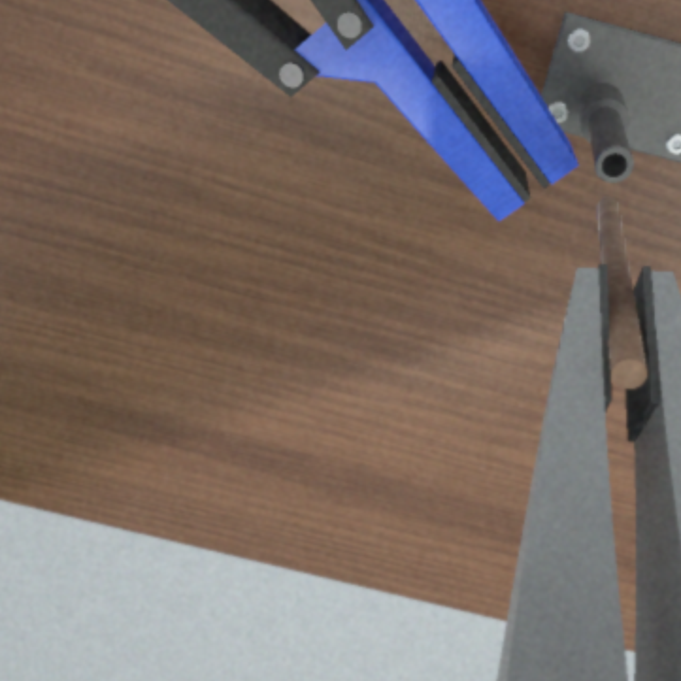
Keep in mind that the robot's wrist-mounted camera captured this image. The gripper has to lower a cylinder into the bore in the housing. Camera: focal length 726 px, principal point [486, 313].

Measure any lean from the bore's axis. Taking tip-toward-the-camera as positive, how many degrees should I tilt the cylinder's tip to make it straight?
4 degrees

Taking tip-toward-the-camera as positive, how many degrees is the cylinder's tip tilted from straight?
-4 degrees

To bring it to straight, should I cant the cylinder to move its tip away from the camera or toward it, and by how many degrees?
Tip toward the camera, 4°

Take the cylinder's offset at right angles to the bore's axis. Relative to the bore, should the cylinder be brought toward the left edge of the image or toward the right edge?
It should be brought toward the right edge.

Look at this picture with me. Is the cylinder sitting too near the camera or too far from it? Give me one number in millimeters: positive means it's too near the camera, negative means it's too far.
-1.4 mm

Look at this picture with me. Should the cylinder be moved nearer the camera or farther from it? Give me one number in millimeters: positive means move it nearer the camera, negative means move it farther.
+1.4 mm
